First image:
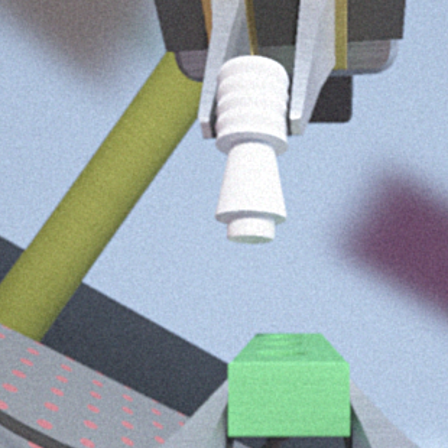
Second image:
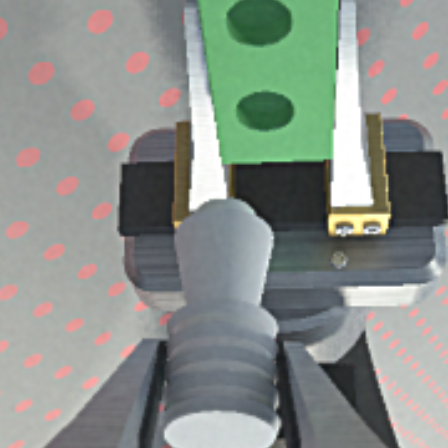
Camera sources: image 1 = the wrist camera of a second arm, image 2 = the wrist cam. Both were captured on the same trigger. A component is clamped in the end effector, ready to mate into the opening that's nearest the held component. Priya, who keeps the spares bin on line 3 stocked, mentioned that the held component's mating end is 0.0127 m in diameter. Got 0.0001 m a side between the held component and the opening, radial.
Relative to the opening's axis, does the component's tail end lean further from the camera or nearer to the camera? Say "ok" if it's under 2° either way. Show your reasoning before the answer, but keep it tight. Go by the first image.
Leading end at x=250, y=239
30 mm back along its center line: x=252, y=130
If it were straight, that would be at x=250, y=127
The difference has a component of 3.2 px further from the camera
At about 1.27 px/mm, that's 3.2 / 1.27 = 2.5 mm
Its tail end leans asin(2.5 / 30) = 5° that way, so its leading end points nearer to the camera
=> Further

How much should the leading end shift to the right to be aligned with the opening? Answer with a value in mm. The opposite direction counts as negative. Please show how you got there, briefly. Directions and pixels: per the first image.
Leading end at x=250, y=239, opening at x=281, y=352
Gap along the axis ≈ 29.6 mm
Pushed straight in, it lands at x=250, y=351
Its miss has a component of 31.0 px to the left
Scale that way ≈ 3.83 px/mm
Offset = 31.0 / 3.83 = 8.1 mm
=> 8.1

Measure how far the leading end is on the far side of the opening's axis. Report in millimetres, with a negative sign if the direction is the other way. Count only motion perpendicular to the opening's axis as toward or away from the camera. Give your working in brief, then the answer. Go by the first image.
The first image: leading end at x=250, y=239, opening at x=281, y=352
The second image: leading end at x=224, y=216, opening at x=264, y=111
Let g be the gap along the axis, d the offset away from the first image's camera, and s the offset to the right in the first image
s ≈ -8.1 mm
In the first image it looks 29.8 mm out along the axis: 0.99 g + 0.11 d = 29.8
In the second image it looks 20.5 mm out along the axis: 0.76 g - 0.65 d - 0.05 s = 20.5
Solving: g = 29.7 mm, d = 3.8 mm
=> 3.8

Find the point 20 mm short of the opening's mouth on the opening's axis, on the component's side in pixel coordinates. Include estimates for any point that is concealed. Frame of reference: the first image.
x=281, y=275

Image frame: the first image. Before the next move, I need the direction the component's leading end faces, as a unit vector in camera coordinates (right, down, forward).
[-0.01, 0.99, -0.10]

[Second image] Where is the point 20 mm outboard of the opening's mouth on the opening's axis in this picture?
x=265, y=185

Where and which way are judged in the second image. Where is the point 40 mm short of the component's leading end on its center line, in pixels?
x=220, y=402

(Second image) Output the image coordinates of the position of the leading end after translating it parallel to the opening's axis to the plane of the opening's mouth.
x=226, y=103
